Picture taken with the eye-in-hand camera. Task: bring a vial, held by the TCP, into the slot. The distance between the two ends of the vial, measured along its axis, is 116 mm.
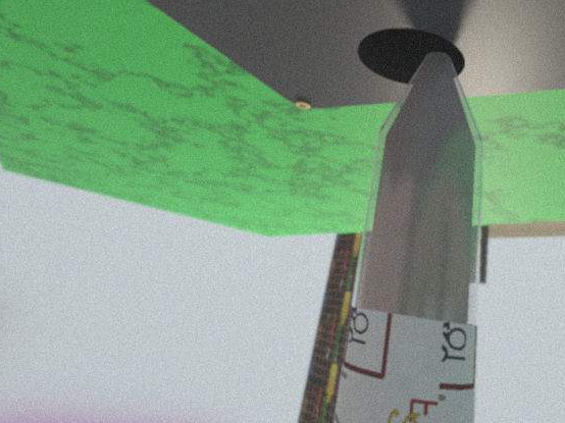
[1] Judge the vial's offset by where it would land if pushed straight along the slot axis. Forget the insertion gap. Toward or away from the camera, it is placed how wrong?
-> Too much toward the camera

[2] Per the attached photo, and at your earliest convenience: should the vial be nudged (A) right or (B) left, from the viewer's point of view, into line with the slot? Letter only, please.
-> B

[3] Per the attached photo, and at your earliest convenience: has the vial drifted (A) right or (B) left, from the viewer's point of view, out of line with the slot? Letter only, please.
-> A

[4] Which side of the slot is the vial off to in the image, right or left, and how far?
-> Right, 6.9 mm
